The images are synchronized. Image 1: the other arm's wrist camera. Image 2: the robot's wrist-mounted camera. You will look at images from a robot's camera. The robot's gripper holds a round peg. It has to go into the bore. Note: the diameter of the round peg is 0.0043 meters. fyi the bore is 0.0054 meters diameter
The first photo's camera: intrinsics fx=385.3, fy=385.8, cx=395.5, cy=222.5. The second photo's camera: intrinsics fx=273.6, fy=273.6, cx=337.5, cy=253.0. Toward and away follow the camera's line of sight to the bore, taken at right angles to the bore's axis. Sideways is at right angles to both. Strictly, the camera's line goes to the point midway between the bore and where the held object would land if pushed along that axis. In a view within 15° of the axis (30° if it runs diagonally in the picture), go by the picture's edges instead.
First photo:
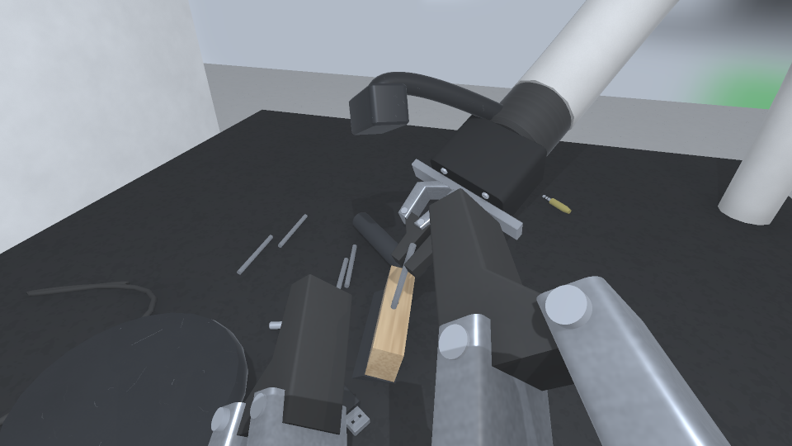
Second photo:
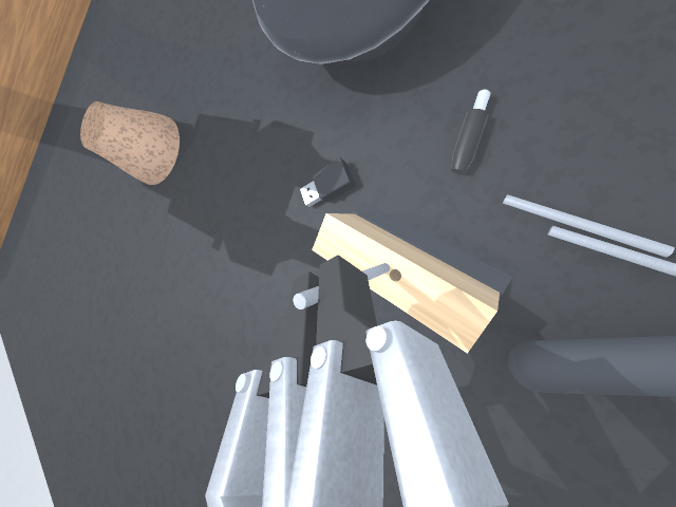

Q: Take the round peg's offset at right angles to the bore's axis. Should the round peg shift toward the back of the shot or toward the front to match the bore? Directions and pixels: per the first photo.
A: Toward the back
